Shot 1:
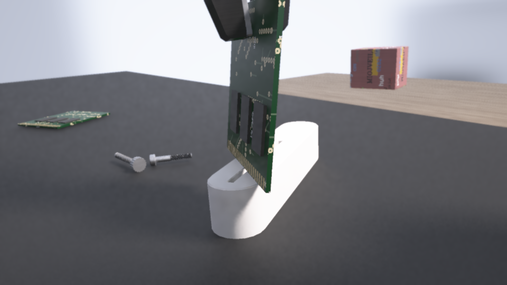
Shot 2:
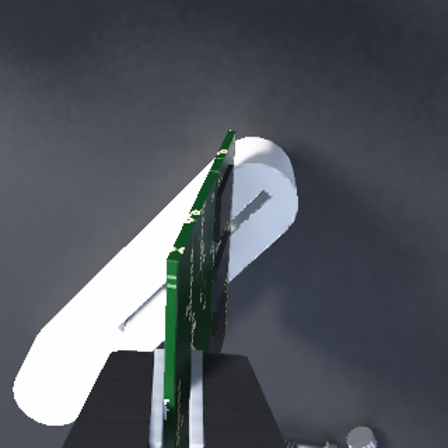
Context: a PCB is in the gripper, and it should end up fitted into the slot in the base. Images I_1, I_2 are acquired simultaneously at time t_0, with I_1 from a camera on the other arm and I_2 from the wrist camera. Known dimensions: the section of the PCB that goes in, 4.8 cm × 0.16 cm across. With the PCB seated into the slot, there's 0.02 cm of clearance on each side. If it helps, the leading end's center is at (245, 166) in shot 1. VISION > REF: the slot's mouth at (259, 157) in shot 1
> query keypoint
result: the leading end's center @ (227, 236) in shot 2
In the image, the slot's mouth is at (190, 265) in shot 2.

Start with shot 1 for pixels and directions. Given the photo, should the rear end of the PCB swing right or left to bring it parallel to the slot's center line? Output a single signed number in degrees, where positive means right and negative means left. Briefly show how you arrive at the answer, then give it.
Leading end at (245, 166)
50 mm back along its center line: (253, 14)
If it were straight, that would be at (234, 14)
The difference has a component of 18.6 px right
At about 3.23 px/mm, that's 18.6 / 3.23 = 5.8 mm
Its rear end leans asin(5.8 / 50) = 7° that way, so its leading end points left
Answer: -7
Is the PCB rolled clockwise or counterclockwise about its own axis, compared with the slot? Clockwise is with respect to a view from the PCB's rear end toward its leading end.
counterclockwise
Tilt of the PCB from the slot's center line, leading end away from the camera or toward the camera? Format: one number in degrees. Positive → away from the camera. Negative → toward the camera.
-2
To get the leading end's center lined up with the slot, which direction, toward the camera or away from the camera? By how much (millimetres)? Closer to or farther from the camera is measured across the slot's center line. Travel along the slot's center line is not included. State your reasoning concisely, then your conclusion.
Shot 1: leading end at (245, 166), slot at (259, 157)
Shot 2: leading end at (227, 236), slot at (190, 265)
Let g be the gap along the axis, d the offset away from shot 1's camera, and s the offset to the right in shot 1
s ≈ -5.3 mm
In shot 1 it looks -2.8 mm out along the axis: 0.95 g + 0.32 d + 0.01 s = -2.8
In shot 2 it looks -7.5 mm out along the axis: 0.51 g + 0.85 d - 0.14 s = -7.5
Solving: g = 0.5 mm, d = -10.0 mm
Answer: away, 10.0 mm
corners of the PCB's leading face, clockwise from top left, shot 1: (227, 148), (231, 148), (270, 192), (264, 192)
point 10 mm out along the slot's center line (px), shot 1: (257, 131)
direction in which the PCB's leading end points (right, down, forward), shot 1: [-0.06, 0.97, 0.26]
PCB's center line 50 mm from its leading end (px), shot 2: (175, 397)
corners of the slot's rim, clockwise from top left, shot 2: (117, 328), (263, 191), (270, 197), (123, 333)
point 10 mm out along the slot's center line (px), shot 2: (185, 291)
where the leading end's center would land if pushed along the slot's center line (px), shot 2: (227, 235)
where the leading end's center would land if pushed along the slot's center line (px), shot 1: (245, 167)
